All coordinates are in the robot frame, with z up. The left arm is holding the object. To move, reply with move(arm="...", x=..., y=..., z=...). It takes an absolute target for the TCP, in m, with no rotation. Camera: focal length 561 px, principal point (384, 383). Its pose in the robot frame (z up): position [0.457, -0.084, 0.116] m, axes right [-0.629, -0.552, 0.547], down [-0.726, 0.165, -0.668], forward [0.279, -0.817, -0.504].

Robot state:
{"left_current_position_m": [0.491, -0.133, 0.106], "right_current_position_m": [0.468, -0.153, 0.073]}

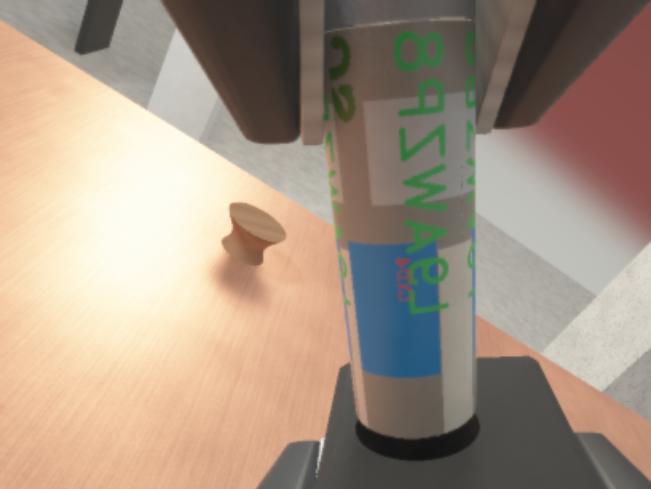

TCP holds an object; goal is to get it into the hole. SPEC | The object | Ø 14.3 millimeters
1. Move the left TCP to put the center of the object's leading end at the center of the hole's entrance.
move(arm="left", x=0.490, y=-0.134, z=0.104)
